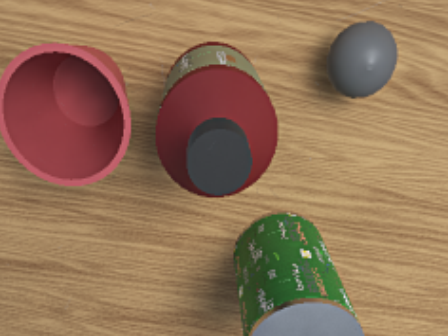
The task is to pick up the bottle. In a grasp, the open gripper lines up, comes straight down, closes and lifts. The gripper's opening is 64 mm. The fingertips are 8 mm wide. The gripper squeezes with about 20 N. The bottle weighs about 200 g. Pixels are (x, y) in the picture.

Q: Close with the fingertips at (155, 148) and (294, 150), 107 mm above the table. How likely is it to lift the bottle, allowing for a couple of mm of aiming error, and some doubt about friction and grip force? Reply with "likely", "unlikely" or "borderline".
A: likely
